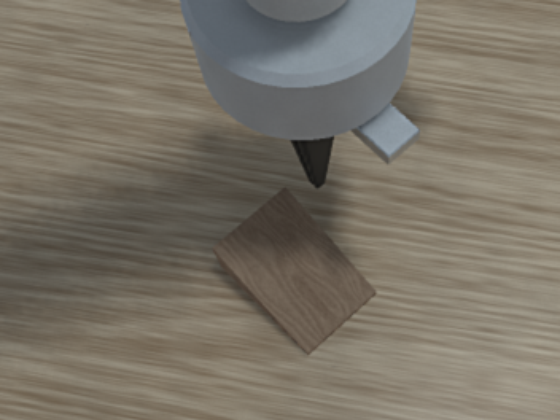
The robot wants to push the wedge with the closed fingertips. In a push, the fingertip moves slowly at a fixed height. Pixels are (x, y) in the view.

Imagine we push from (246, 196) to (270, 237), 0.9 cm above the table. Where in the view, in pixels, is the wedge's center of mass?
(285, 262)

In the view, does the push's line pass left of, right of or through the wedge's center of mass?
Through it

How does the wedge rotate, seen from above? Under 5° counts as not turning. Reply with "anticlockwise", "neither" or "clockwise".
neither
